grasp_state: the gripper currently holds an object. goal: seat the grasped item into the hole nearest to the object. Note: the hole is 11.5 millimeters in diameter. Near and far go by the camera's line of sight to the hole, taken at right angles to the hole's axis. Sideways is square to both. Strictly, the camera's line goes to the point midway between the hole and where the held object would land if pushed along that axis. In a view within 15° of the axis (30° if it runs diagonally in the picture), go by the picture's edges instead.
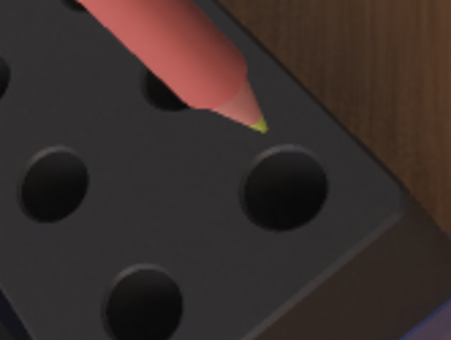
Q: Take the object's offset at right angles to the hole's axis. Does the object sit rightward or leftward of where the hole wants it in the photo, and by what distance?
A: Rightward, 3.7 mm

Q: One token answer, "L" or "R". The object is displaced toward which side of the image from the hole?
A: R

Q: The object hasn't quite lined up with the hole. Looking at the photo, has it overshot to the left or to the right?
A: It has overshot to the right.

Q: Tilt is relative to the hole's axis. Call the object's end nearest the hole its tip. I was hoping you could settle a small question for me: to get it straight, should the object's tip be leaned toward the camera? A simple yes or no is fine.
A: No

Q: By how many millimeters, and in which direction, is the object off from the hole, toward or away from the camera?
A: 2.9 mm away from the camera
